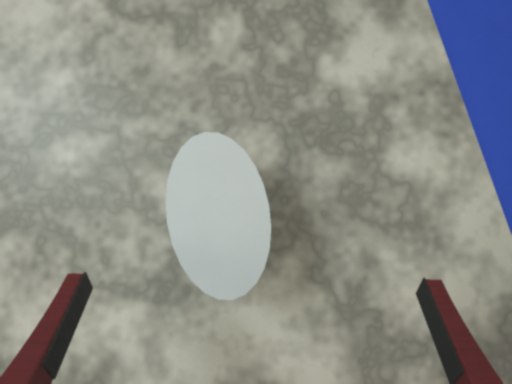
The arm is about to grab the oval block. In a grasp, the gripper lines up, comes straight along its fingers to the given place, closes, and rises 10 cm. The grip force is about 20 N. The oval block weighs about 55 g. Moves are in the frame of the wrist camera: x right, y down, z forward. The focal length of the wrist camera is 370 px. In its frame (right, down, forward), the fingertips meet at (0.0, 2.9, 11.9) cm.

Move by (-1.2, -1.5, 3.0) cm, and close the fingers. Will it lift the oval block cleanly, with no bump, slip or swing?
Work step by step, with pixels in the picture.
Open fingertips: (93, 224) and (356, 228)
Their height above the table: 2.1 cm
Way in: clear.
The fingers overlap it by 2.0 cm from their tips.
Width at the pads: 3.8 cm
Once gripped, the pads press on it head-on.
Weight: about 55 g
Center of mass: (222, 215)
The pads can hold that.
Answer: Yes
